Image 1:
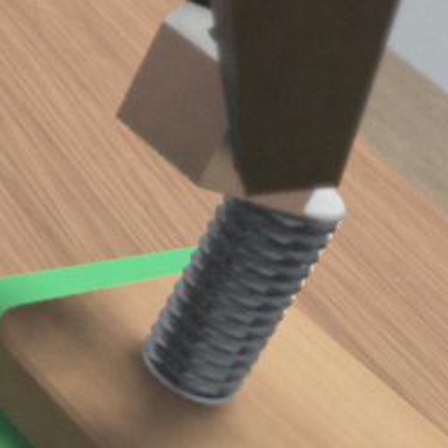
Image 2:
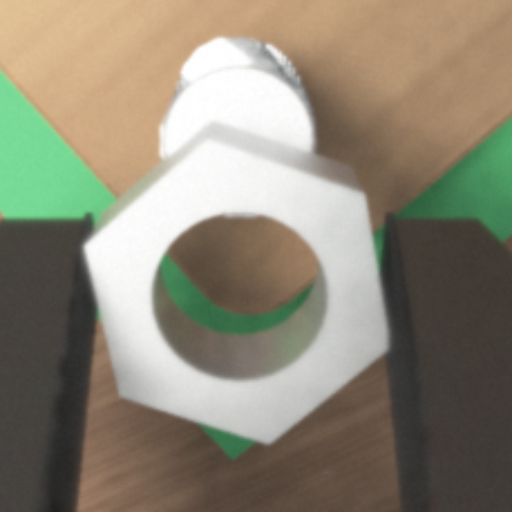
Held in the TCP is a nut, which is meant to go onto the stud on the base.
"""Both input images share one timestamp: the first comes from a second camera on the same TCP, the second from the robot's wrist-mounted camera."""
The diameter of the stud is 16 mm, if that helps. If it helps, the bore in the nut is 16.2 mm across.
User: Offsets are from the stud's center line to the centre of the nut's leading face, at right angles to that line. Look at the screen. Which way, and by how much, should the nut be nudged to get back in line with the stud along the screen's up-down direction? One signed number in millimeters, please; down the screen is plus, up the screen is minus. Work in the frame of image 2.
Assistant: -12.1 mm

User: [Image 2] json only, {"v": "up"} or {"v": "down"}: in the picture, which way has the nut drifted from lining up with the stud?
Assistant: {"v": "down"}

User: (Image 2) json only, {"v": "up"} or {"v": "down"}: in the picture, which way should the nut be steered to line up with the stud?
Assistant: {"v": "up"}
